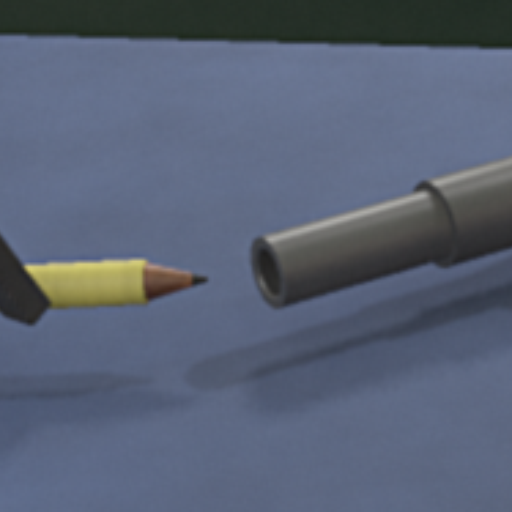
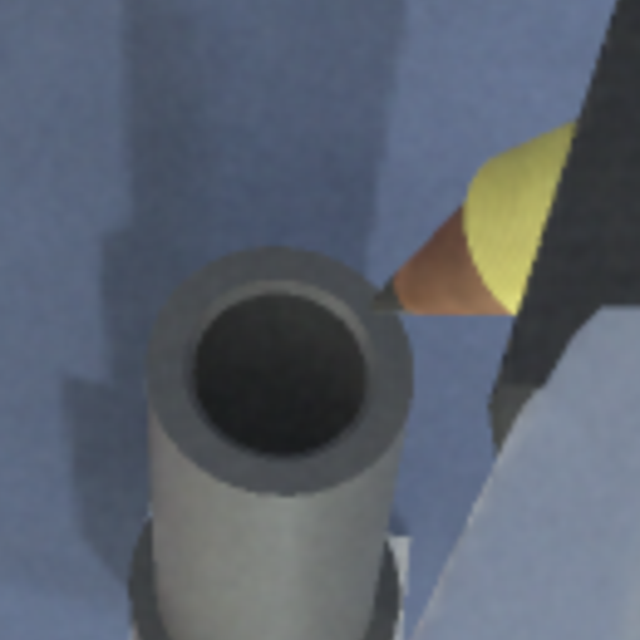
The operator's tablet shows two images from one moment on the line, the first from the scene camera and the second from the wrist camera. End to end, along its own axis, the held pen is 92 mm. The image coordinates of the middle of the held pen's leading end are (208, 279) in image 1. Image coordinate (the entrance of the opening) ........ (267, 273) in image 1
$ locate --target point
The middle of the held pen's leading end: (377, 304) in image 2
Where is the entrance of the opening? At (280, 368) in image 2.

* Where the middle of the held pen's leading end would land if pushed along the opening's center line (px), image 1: (256, 265)
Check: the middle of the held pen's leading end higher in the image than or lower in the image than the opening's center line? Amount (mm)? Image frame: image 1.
Higher, 2 mm
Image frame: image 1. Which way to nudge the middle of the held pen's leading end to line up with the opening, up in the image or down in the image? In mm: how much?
Down, 2 mm
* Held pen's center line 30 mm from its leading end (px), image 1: (71, 286)
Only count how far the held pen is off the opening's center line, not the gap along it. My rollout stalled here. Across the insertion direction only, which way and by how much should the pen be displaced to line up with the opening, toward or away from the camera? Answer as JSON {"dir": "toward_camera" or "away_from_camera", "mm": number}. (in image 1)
{"dir": "toward_camera", "mm": 5}
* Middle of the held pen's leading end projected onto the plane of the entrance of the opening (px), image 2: (365, 385)
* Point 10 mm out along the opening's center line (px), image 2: (285, 300)
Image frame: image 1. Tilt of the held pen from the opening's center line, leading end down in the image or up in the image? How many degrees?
Down, 13°
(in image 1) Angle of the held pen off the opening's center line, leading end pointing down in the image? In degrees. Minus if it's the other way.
13
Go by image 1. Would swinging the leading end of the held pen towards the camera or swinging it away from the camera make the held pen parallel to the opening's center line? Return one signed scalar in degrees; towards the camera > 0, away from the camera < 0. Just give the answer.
-32
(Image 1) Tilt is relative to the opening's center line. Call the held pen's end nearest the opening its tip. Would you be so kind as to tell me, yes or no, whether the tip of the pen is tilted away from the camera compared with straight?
No
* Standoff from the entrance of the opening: 12 mm
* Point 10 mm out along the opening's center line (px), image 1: (226, 285)
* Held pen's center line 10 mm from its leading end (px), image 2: (493, 256)
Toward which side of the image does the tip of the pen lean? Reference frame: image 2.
Left
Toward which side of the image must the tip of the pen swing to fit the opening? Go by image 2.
Right
